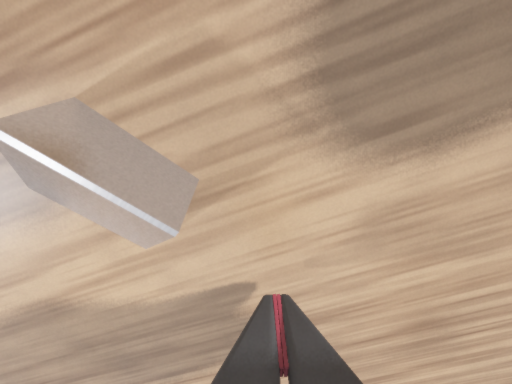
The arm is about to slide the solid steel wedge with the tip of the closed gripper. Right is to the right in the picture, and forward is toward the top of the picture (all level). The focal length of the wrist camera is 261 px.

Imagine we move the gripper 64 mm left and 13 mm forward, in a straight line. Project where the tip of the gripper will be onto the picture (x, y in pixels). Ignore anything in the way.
[111, 276]

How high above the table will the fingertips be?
13 mm

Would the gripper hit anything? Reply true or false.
false
